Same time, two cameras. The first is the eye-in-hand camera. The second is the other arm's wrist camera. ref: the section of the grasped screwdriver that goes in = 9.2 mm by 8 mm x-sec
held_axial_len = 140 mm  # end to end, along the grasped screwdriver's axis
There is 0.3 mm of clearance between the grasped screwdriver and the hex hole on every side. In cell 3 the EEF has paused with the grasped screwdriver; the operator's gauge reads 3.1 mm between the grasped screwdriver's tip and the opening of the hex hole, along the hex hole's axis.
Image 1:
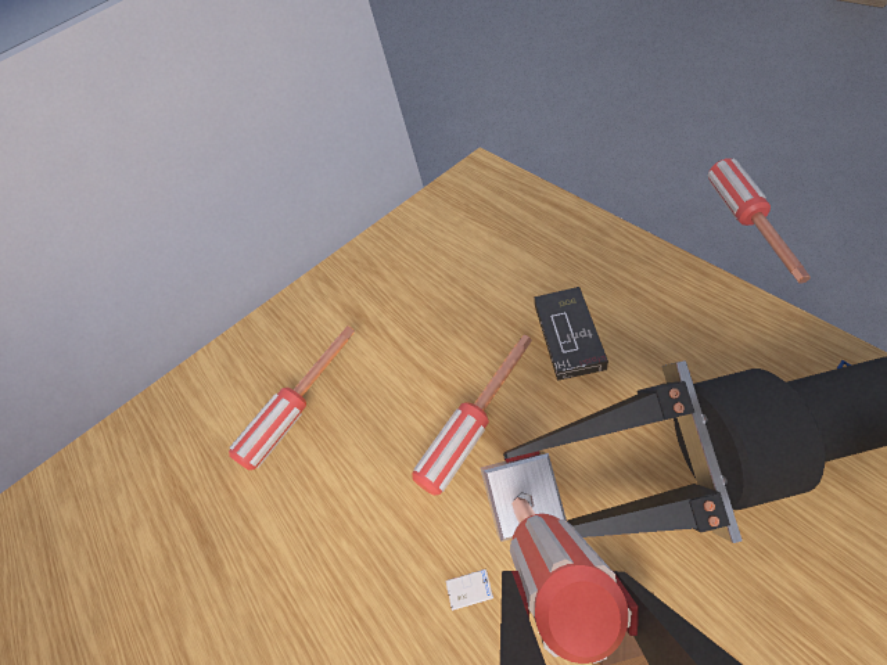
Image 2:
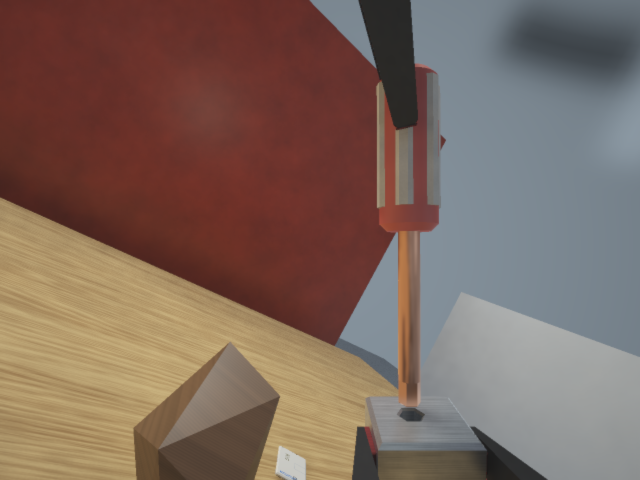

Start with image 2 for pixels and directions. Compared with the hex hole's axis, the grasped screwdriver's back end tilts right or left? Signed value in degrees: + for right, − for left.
-1
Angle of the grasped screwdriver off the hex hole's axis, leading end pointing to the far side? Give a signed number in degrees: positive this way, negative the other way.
-4
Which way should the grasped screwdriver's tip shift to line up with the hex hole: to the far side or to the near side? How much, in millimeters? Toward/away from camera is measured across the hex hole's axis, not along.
2.9 mm to the near side
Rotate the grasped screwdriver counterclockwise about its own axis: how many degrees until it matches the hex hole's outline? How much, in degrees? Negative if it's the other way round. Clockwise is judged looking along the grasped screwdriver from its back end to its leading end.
0
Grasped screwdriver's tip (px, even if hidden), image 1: (519, 505)
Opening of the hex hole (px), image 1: (523, 502)
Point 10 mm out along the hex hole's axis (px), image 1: (527, 506)
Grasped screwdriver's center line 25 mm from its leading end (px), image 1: (525, 516)
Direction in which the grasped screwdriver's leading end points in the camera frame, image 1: [0.03, 0.12, 0.99]
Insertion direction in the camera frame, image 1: [-0.05, 0.14, 0.99]
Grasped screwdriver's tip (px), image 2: (409, 403)
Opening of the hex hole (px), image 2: (410, 414)
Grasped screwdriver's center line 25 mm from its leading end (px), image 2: (409, 343)
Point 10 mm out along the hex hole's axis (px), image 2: (411, 390)
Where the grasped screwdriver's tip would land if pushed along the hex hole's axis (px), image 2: (409, 410)
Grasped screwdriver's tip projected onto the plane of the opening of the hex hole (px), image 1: (518, 504)
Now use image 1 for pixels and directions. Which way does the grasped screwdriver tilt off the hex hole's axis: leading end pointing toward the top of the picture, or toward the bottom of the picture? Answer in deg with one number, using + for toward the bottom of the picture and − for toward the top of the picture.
-1
